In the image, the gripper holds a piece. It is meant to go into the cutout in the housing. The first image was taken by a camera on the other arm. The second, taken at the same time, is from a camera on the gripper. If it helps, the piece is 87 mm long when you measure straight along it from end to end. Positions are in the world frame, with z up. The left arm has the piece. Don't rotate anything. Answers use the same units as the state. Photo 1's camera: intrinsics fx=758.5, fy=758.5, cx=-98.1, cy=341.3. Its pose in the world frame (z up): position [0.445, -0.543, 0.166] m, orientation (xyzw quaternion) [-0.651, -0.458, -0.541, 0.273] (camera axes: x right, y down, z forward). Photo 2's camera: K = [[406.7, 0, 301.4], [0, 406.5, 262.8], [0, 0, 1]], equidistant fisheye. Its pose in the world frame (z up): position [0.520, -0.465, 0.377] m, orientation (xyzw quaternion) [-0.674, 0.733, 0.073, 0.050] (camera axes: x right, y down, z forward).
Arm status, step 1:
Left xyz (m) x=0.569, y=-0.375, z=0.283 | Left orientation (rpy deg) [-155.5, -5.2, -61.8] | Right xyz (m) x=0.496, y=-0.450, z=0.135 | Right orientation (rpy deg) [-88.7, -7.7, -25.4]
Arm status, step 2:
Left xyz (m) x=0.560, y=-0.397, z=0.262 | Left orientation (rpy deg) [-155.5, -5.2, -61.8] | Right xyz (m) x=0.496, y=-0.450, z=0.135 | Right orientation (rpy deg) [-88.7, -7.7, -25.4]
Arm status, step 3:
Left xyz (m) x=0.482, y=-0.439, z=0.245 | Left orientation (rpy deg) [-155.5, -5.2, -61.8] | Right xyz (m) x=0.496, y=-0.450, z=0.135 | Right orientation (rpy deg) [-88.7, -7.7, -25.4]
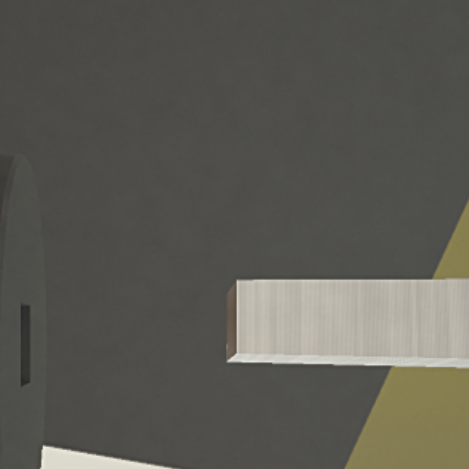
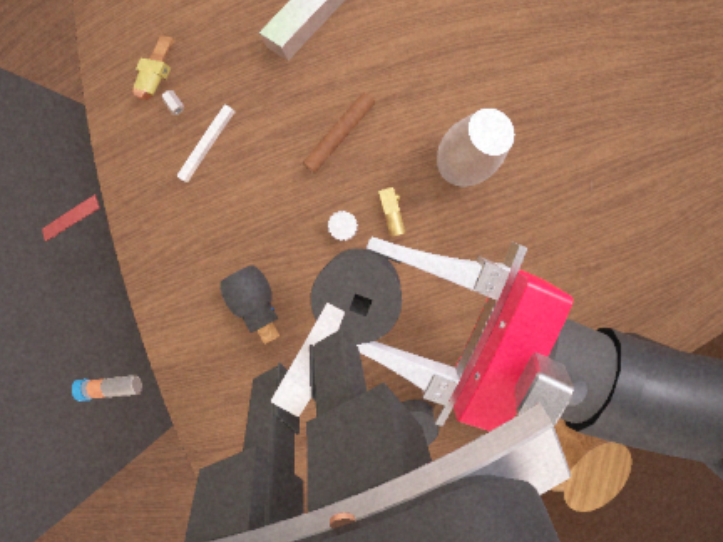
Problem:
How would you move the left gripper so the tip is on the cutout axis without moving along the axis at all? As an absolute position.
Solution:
x=0.479, y=-0.451, z=0.245
